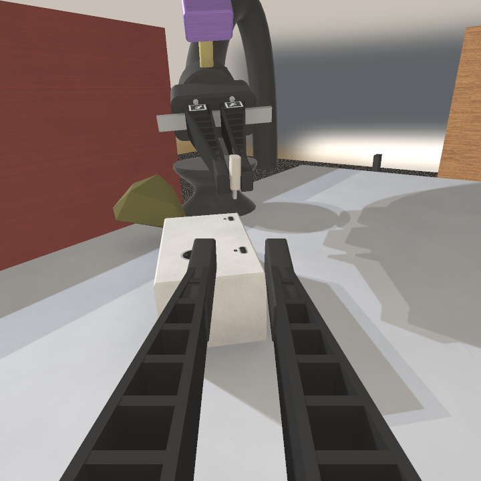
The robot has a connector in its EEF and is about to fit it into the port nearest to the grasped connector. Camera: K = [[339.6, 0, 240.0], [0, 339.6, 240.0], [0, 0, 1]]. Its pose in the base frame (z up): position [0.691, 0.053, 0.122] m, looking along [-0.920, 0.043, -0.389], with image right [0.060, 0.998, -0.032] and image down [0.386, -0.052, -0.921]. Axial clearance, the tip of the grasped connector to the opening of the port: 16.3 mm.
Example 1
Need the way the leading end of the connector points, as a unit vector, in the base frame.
[-0.02, -0.05, -1.00]

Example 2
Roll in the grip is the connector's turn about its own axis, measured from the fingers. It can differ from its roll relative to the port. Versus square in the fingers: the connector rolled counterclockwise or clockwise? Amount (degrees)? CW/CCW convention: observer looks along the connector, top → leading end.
Unclear from this view: somewhere between 4 degrees clockwise and 35 degrees counterclockwise. A closer look or another angle would help.

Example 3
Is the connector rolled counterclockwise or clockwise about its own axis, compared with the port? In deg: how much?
Can't tell exactly from this view: probably between 19 degrees clockwise and 20 degrees counterclockwise. A closer look or another angle would help.

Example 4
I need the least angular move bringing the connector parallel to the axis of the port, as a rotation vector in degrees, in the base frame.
[3, -1, 0]

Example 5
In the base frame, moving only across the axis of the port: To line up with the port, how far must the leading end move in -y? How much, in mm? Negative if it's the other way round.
3.0

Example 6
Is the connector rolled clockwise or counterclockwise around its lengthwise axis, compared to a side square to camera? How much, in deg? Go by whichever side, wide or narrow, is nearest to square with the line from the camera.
Unclear from this view: somewhere between 1 degree clockwise and 39 degrees counterclockwise. I'd look again from closer, or from another side.

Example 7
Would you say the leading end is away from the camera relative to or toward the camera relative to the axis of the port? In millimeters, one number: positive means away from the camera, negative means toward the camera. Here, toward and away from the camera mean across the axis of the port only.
-2.9

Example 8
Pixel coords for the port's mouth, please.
[231, 218]

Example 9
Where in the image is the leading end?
[234, 197]

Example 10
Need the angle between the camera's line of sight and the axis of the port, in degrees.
71 degrees

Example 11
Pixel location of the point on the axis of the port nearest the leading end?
[230, 196]

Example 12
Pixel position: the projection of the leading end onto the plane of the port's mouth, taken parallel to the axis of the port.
[235, 219]

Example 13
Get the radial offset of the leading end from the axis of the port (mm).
4.2 mm
